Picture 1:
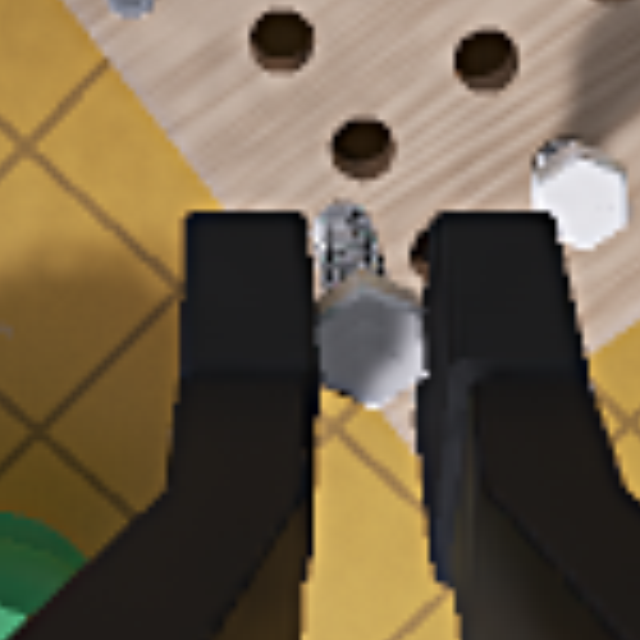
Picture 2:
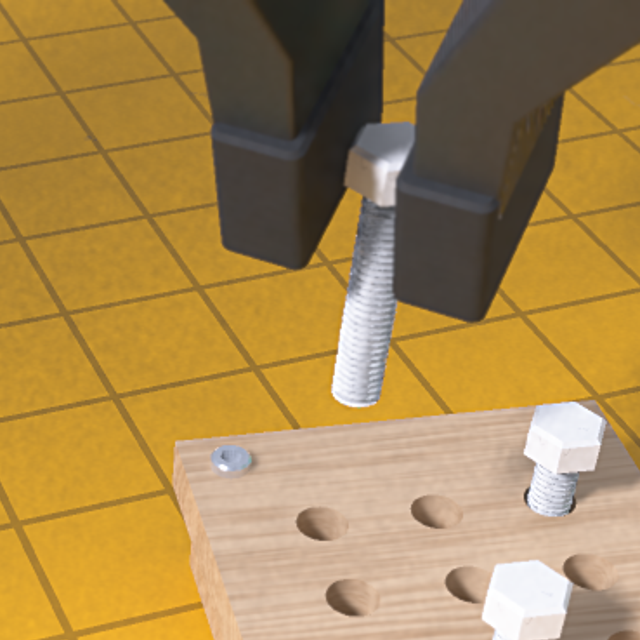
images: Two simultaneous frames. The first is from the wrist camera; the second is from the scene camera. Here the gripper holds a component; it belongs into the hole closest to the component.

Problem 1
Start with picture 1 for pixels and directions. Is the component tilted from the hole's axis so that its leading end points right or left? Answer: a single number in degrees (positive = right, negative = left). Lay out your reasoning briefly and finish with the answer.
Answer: Leading end at [342, 229]
20 mm back along its center line: [361, 309]
If it were straight, that would be at [355, 309]
The difference has a component of 5.9 px right
At about 14.22 px/mm, that's 5.9 / 14.22 = 0.4 mm
Its back end leans asin(0.4 / 20) = 1° that way, so its leading end points left
So: -1
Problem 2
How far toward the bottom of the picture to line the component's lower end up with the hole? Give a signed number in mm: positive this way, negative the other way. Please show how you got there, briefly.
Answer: Leading end at [342, 229], hole at [363, 149]
Gap along the axis ≈ 26.7 mm
Pushed straight in, it lands at [329, 147]
Its miss has a component of 1.8 px toward the top of the picture
Scale that way ≈ 10.72 px/mm
Offset = 1.8 / 10.72 = 0.2 mm
So: 0.2
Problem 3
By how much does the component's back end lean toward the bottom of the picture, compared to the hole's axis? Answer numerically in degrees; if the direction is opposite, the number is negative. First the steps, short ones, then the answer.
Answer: Leading end at [342, 229]
20 mm back along its center line: [361, 309]
If it were straight, that would be at [355, 309]
The difference has a component of 0.1 px toward the bottom of the picture
At about 13.5 px/mm, that's 0.1 / 13.5 = 0.0 mm
Its back end leans asin(0.0 / 20) = 0° that way
So: 0
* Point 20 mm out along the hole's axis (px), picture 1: [376, 209]
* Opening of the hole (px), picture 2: [353, 597]
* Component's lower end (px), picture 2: [355, 393]
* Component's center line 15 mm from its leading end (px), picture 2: [377, 268]
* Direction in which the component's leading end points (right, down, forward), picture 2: [-0.01, 0.75, 0.67]
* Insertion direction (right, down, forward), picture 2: [0.01, 0.75, 0.66]
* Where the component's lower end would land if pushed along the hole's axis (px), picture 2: [327, 587]
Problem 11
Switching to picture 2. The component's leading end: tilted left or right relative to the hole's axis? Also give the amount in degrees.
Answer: 1° left
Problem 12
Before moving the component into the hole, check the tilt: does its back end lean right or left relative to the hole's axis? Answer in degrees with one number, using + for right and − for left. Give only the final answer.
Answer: 1
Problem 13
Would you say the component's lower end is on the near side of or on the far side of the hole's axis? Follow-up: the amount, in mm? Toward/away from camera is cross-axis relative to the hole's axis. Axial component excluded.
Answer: 1.0 mm to the far side
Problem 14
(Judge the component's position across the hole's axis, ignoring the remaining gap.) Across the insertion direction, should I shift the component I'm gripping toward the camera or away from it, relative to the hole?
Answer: I should shift it toward the camera.
